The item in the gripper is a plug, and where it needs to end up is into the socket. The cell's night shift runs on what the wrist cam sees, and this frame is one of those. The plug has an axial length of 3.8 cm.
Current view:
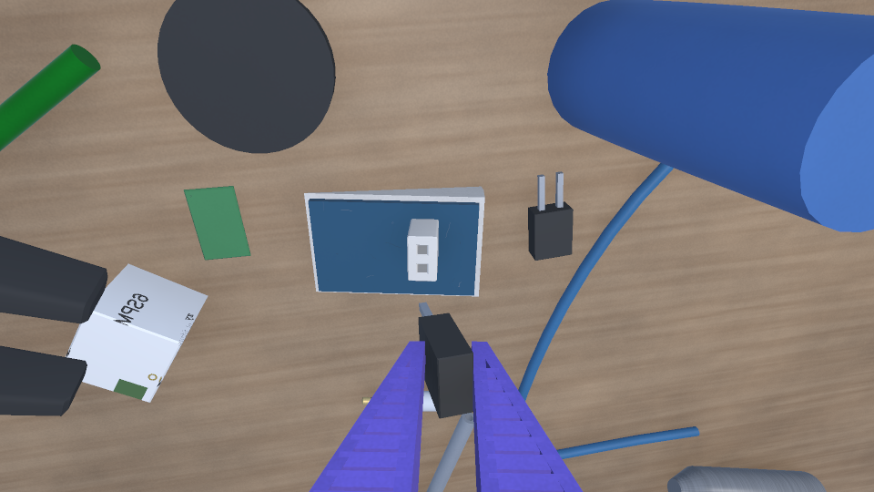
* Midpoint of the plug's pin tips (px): [423, 317]
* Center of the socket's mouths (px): [422, 259]
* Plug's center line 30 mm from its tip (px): [447, 369]
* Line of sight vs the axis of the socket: 29°
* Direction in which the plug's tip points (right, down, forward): [-0.24, -0.29, 0.93]
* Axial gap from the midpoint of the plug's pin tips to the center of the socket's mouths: 0.0320 m
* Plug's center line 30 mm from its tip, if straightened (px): [416, 385]
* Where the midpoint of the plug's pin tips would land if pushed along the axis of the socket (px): [428, 267]
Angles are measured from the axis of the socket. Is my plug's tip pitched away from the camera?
Yes.
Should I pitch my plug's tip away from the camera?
No.
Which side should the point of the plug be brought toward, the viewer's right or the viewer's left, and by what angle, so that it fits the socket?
The viewer's right, 15°
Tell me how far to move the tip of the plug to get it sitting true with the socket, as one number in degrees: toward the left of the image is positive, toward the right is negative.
-15°
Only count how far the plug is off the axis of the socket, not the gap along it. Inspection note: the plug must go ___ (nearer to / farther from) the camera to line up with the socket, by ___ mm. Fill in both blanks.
Nearer to, 3.2 mm
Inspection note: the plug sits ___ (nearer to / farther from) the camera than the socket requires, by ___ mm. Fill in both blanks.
Farther from, 3.2 mm
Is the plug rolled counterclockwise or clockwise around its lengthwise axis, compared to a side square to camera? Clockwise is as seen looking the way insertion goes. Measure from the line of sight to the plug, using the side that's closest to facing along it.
Clockwise
